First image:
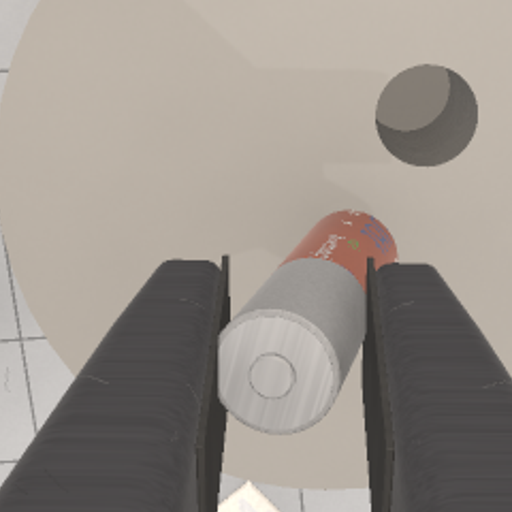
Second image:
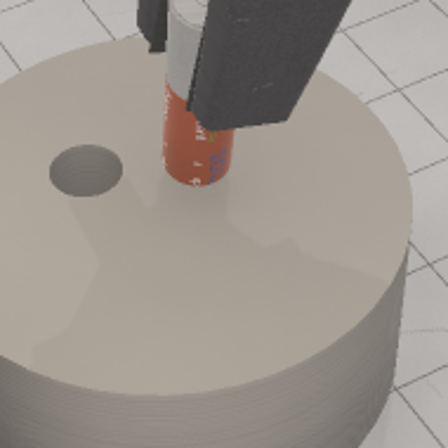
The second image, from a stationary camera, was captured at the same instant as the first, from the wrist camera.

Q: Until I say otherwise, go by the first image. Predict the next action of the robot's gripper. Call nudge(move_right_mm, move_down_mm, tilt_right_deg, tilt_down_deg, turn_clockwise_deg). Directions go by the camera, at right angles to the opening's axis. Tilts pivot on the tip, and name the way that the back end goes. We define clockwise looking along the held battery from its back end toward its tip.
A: nudge(11.4, -20.3, 12, 1, 0)
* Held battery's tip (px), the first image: (350, 255)
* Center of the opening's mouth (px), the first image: (426, 116)
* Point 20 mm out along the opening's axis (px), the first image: (443, 139)
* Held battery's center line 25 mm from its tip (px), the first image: (318, 304)
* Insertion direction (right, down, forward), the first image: [-0.02, -0.28, 0.96]
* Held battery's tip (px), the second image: (196, 158)
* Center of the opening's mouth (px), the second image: (85, 170)
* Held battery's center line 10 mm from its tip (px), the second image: (198, 129)
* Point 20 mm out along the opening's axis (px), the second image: (78, 98)
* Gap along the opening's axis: 4.9 mm
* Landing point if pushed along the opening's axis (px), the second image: (197, 175)
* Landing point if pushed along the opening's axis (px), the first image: (349, 247)
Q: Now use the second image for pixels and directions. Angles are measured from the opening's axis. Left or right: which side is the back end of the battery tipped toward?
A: Right
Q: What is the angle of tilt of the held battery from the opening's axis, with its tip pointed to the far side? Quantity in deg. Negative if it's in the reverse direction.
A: 11.6
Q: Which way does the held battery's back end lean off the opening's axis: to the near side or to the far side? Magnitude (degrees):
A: 11.6° to the near side
